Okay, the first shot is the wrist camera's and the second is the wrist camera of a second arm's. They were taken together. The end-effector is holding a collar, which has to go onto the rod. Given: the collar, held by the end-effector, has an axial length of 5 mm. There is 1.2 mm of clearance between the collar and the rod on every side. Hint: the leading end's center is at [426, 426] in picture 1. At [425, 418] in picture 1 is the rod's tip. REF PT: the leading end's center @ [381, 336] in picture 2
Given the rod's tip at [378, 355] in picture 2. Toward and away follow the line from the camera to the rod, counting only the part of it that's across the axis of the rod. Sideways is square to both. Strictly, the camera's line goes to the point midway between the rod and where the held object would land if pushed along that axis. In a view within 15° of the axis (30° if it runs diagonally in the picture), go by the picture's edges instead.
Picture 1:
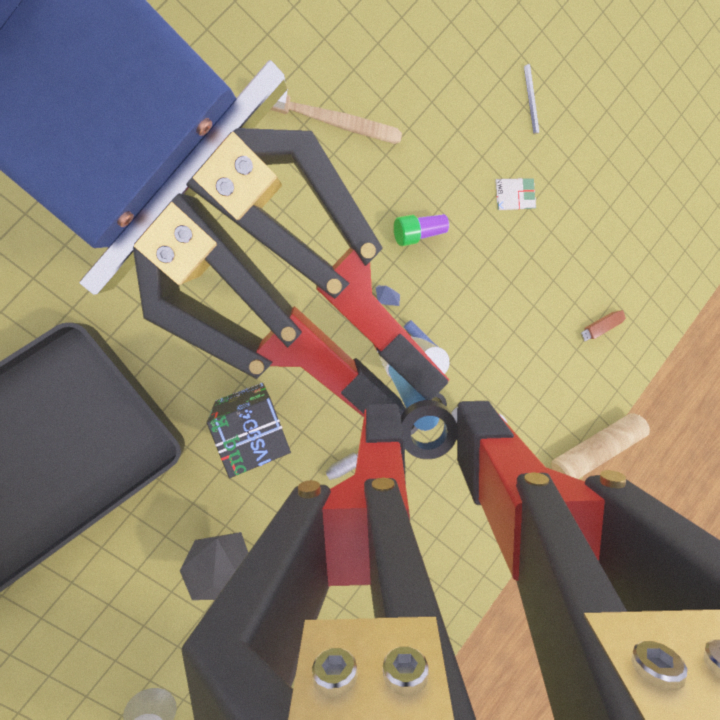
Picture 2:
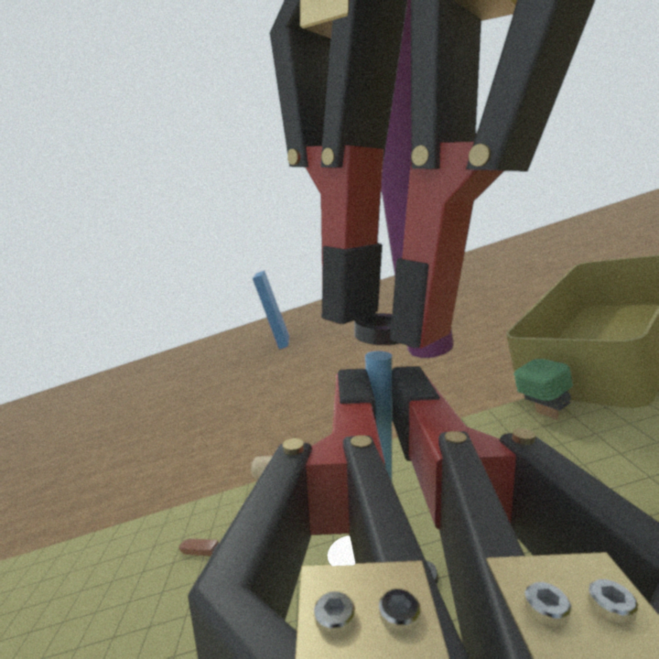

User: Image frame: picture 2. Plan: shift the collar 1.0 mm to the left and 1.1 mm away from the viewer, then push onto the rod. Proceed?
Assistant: No. Swing the collar's rear end 2.3° to the left, pivoting on its leading end. Then make that move, and guide it straight on.
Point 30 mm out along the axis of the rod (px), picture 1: [449, 459]
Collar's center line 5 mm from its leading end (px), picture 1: [428, 432]
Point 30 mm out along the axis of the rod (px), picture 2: [377, 267]
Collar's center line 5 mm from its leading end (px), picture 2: [382, 321]
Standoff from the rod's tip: 7.2 mm
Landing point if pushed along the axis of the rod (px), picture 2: [381, 356]
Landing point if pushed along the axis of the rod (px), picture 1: [421, 417]
